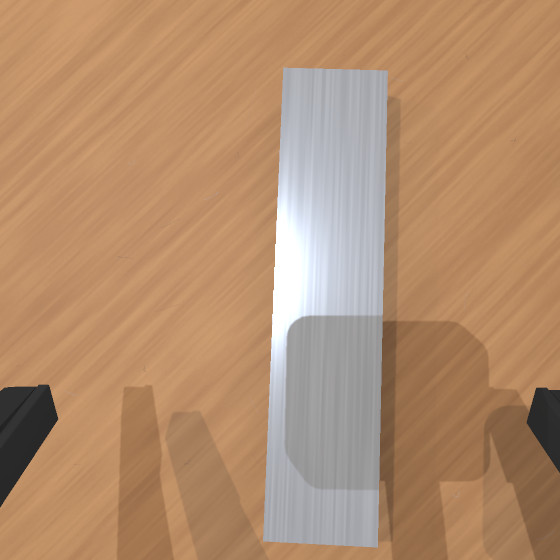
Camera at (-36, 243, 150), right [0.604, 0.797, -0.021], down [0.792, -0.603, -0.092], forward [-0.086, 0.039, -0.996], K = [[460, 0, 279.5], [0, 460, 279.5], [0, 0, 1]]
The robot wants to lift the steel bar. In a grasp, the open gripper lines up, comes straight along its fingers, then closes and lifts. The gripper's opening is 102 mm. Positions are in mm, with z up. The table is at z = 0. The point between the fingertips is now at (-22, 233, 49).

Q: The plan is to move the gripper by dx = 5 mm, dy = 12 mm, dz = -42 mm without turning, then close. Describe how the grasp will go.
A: It's held firmly, and lifts cleanly.

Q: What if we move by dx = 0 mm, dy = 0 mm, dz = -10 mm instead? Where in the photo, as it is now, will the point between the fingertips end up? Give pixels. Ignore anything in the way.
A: (289, 395)
